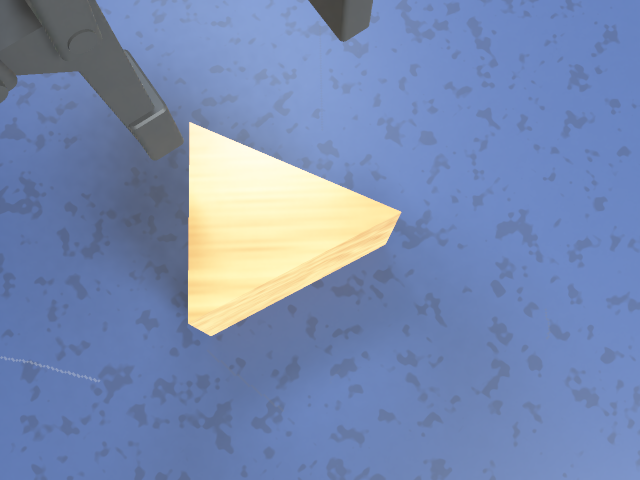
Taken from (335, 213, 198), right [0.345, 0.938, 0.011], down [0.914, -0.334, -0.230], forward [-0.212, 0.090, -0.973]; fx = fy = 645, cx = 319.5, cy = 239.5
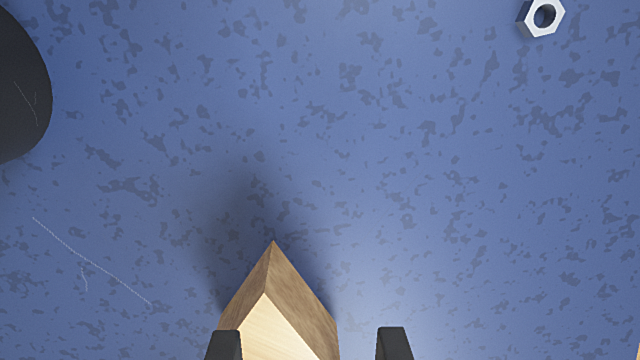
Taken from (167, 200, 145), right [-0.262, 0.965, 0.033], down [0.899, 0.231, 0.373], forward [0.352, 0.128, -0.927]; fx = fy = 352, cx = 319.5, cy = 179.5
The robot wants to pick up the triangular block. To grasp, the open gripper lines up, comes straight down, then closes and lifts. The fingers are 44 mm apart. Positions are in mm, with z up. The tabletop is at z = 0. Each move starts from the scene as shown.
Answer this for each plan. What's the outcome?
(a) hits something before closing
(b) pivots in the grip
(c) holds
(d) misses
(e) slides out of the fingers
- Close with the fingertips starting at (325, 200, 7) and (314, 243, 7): d
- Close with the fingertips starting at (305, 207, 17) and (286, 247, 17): a
